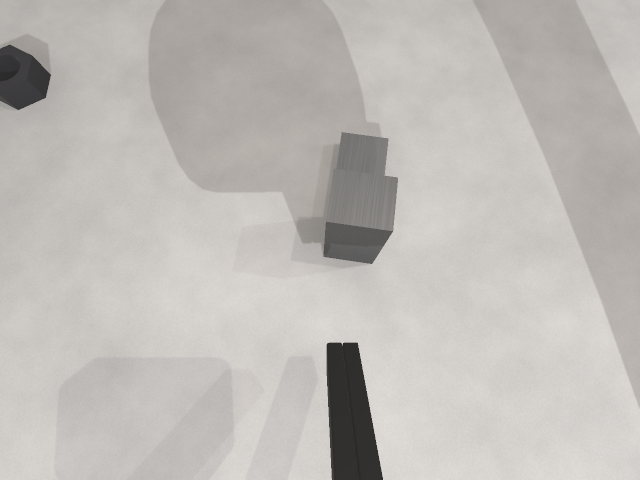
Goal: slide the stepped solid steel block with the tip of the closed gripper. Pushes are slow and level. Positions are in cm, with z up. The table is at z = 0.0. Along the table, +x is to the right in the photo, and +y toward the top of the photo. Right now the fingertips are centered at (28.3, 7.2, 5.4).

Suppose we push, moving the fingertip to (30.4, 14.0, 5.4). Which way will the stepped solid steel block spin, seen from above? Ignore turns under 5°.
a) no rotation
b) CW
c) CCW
c

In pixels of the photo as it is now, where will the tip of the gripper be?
(387, 200)

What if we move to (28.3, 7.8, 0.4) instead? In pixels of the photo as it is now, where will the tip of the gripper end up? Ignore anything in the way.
(336, 347)

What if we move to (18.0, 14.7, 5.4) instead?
(109, 184)

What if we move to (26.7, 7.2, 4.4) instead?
(302, 358)
